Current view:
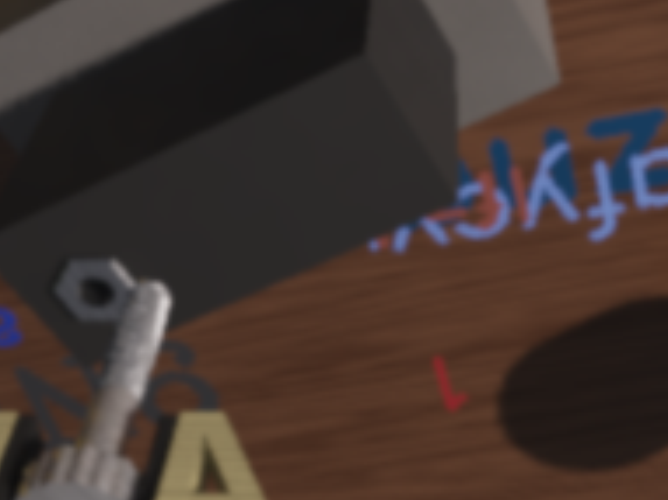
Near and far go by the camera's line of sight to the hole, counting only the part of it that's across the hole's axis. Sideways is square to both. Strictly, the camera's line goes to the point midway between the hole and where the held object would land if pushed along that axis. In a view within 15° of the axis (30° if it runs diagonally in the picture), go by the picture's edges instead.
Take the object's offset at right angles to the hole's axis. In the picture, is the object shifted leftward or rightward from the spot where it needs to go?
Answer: It's shifted rightward.
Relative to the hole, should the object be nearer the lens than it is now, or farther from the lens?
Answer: Farther
